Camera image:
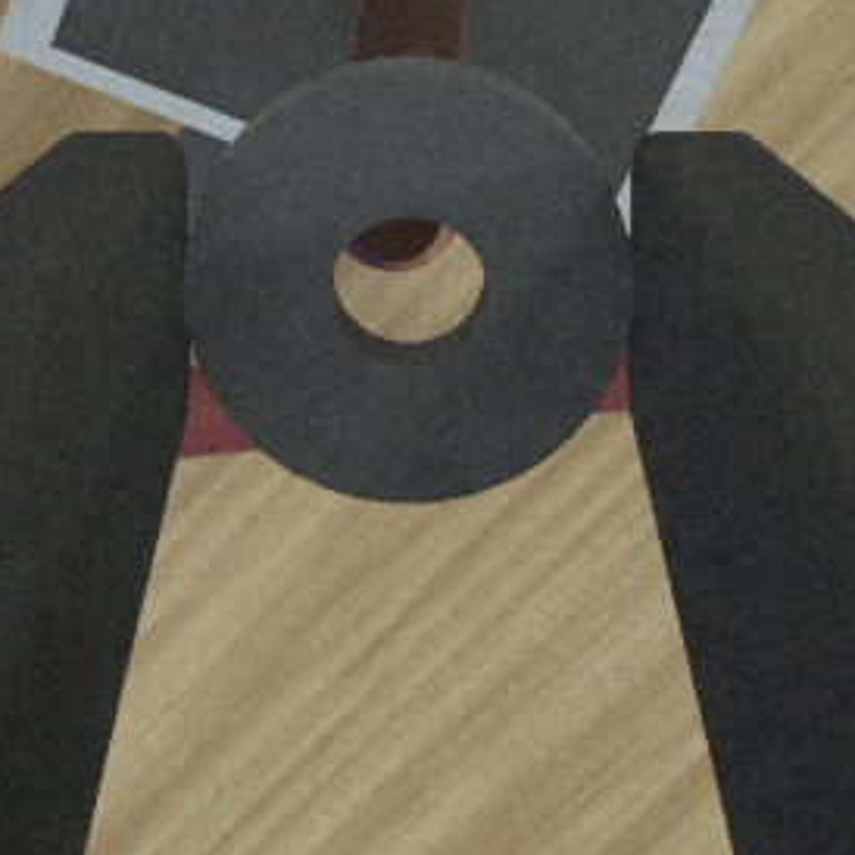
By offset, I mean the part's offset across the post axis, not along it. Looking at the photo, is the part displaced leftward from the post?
No
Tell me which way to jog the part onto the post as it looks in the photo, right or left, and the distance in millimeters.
Left, 1.0 millimeters
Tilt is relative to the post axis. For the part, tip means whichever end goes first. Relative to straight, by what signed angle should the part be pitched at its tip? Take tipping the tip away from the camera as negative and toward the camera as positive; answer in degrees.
+8°
